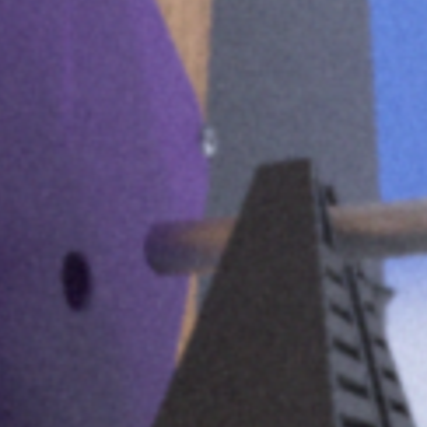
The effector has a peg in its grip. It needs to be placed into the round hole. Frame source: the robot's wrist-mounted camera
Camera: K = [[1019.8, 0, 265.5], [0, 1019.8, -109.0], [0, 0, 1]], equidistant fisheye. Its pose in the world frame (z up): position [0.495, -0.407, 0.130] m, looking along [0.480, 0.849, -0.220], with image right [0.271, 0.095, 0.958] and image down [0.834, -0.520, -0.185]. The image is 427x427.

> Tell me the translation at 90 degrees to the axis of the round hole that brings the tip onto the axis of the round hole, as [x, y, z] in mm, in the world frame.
[0.7, -3.7, 0.0]
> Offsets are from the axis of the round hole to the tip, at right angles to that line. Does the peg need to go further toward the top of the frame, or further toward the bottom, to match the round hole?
Further toward the bottom
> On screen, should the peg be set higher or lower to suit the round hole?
lower
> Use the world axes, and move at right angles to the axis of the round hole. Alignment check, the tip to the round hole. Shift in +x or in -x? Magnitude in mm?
+x, 1 mm
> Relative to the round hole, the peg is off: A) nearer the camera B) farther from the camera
B
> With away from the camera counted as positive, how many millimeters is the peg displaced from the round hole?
2 mm
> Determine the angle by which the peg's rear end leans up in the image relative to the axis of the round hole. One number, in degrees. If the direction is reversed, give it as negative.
-1
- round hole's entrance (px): (77, 281)
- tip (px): (152, 249)
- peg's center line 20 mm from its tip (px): (316, 237)
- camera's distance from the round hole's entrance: 12.4 cm
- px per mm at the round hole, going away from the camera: 3.7
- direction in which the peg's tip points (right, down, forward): [-0.94, 0.18, 0.27]
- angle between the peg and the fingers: 88°
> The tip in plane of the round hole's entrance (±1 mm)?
no
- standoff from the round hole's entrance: 9 mm
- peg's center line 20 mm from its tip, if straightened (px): (318, 233)
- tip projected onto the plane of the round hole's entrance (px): (82, 254)
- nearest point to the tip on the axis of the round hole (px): (148, 277)
